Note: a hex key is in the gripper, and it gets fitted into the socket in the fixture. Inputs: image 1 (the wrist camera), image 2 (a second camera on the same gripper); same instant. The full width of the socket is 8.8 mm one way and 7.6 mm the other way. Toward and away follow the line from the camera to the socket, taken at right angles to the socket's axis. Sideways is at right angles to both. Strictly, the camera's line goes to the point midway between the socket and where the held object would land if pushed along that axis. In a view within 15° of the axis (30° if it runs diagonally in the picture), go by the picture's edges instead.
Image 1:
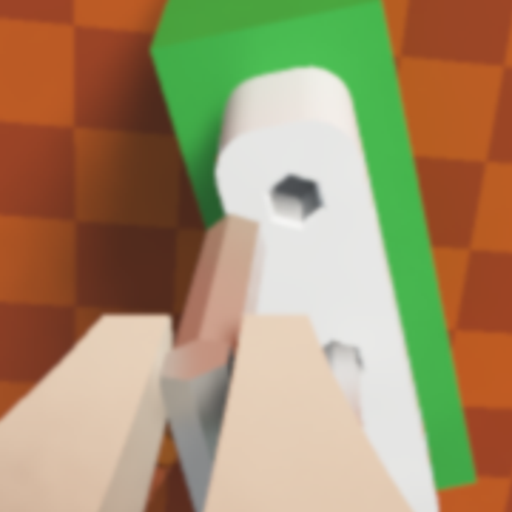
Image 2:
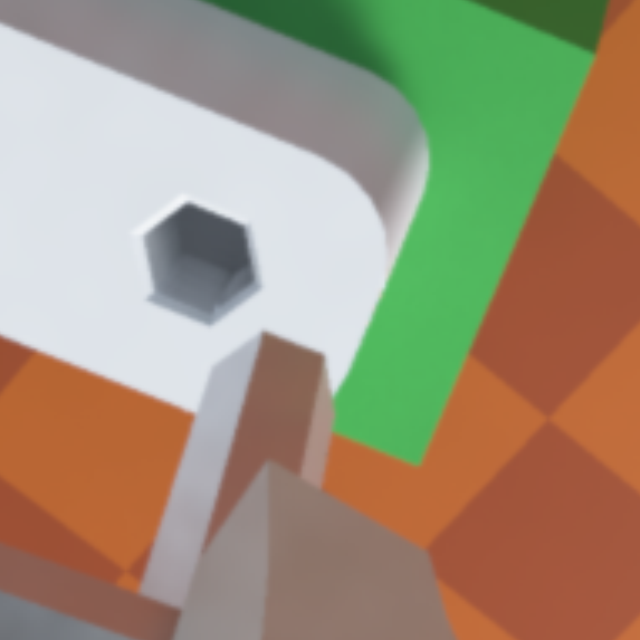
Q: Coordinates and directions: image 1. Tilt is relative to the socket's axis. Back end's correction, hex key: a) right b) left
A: a
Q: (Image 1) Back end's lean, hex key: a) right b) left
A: b
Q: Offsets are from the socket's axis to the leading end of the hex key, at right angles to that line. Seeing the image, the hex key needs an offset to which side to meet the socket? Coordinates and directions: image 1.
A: The right
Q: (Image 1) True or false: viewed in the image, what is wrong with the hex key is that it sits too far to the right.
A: False
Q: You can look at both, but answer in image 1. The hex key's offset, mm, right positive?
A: -8.0 mm
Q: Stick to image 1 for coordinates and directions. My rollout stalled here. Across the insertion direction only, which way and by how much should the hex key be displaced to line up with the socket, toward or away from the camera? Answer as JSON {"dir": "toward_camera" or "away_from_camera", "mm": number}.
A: {"dir": "away_from_camera", "mm": 7.6}
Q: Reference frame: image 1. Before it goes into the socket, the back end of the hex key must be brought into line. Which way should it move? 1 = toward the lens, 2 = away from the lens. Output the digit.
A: 2
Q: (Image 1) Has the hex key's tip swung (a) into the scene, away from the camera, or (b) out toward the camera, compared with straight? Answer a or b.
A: a
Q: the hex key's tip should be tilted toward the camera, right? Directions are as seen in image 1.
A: yes
